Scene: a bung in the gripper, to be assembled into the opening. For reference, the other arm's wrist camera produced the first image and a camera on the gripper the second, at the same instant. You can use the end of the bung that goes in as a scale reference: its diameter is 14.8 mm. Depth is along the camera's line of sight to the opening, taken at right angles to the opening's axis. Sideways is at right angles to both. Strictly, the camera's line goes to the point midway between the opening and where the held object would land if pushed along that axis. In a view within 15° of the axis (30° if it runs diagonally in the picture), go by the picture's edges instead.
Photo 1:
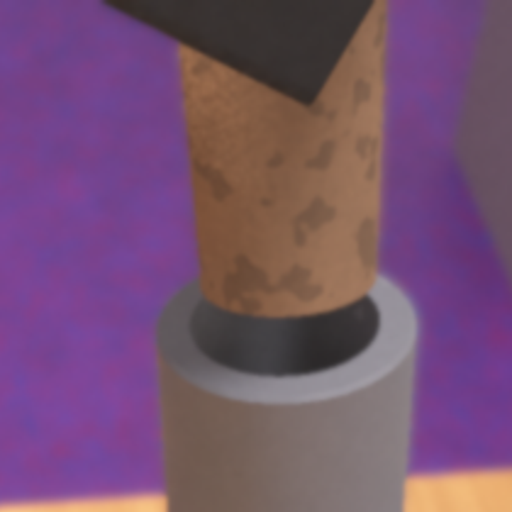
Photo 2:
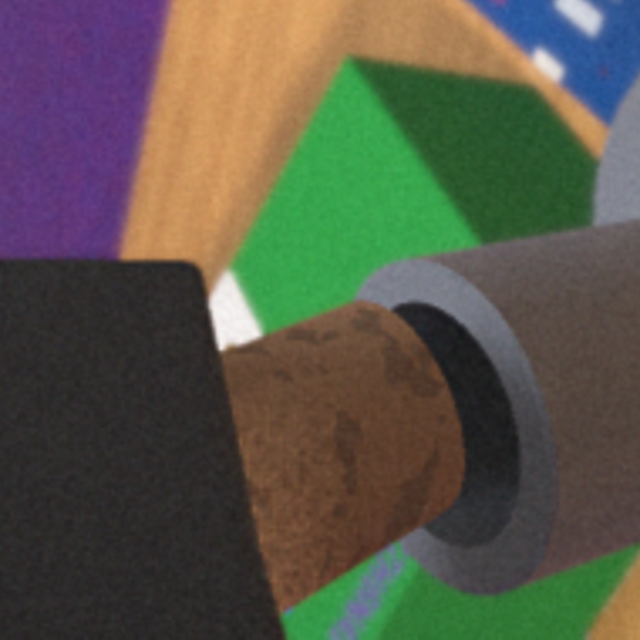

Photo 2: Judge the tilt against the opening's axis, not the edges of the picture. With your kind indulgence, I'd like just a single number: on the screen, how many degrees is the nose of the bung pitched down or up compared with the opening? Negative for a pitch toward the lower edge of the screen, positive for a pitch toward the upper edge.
+8°
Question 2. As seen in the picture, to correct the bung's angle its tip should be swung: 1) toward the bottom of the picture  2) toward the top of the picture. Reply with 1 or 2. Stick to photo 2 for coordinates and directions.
1
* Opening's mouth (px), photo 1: (284, 321)
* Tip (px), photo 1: (287, 279)
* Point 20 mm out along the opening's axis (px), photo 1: (284, 90)
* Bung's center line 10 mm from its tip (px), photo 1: (284, 154)
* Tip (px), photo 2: (391, 405)
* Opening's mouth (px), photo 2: (436, 420)
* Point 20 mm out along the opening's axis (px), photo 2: (235, 473)
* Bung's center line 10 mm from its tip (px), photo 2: (289, 455)
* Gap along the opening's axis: 5.2 mm
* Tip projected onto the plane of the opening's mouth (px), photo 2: (439, 393)
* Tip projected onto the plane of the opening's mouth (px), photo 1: (287, 334)
